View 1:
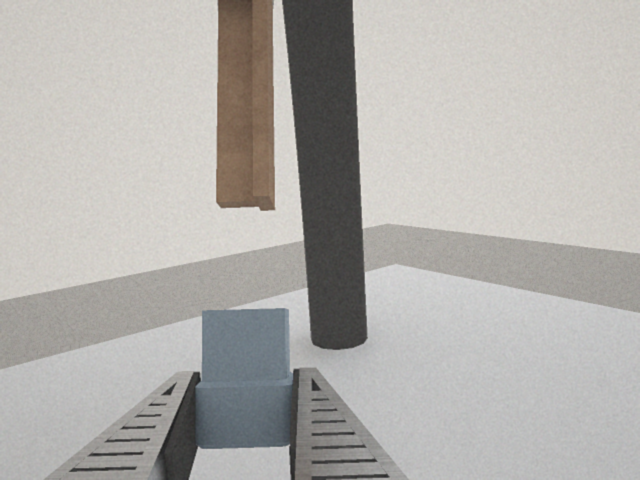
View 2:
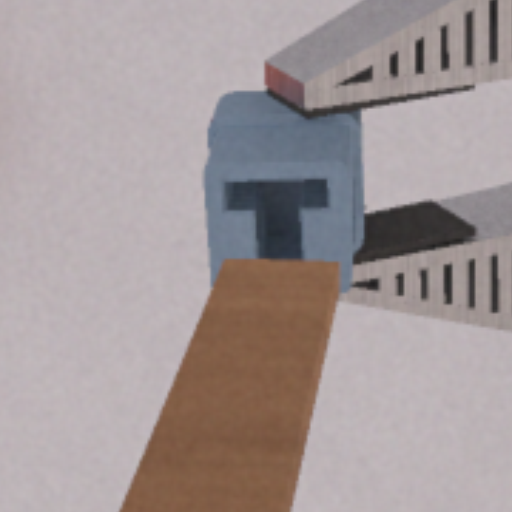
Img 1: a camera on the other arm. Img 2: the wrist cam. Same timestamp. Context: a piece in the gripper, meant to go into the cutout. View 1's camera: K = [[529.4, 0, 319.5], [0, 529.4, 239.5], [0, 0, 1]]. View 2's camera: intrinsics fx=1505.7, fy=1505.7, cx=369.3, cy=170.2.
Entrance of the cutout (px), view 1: (248, 309)
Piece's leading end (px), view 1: (245, 204)
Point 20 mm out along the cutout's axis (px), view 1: (247, 237)
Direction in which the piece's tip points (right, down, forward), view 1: [0.03, 0.98, -0.21]
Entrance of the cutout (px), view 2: (278, 229)
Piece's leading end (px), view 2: (283, 312)
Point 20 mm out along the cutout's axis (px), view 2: (268, 284)
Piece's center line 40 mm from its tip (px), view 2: (235, 472)
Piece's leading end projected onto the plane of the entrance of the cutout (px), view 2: (295, 230)
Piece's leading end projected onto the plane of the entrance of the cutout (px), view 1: (246, 309)

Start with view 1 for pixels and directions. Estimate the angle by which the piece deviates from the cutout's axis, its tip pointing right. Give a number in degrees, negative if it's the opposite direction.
0

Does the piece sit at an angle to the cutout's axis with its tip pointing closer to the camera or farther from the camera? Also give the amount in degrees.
Closer, 3°

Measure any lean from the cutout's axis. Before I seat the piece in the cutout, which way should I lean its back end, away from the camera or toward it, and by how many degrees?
Toward the camera, by 3 degrees.

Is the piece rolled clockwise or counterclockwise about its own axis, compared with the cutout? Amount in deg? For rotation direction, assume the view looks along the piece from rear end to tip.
Clockwise, 2°

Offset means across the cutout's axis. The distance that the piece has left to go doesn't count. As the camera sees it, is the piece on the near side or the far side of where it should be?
the near side

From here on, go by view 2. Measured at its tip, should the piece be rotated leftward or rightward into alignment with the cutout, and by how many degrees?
Leftward, 3°
